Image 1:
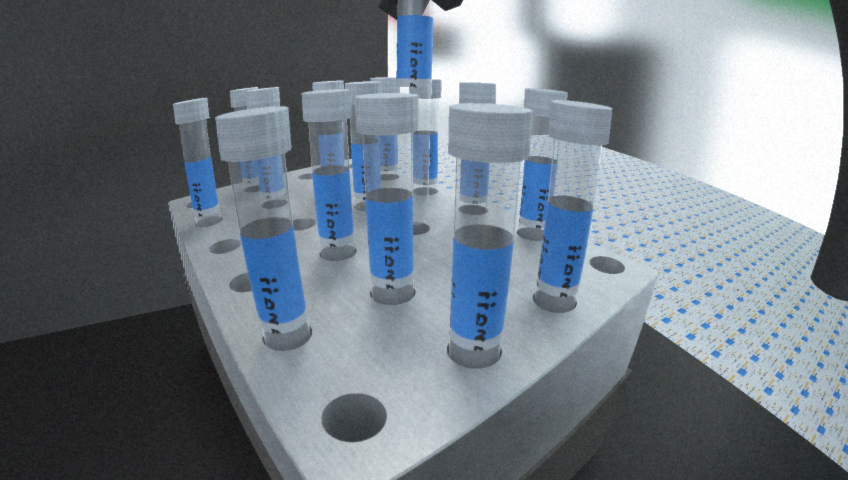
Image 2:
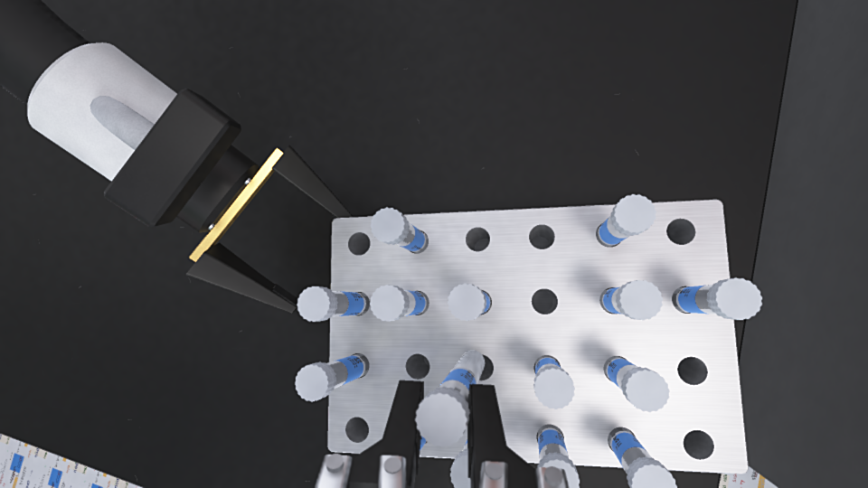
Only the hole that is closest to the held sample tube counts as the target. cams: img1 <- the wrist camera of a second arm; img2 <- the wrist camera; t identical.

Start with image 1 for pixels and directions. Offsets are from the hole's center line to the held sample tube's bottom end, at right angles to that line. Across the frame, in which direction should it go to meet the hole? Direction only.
right

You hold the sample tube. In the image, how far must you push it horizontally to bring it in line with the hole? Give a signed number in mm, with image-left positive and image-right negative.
-0.6 mm

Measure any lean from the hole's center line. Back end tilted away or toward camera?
away

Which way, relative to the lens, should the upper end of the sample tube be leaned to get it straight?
Toward the lens

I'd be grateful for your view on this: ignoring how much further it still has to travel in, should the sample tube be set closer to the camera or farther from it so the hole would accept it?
farther
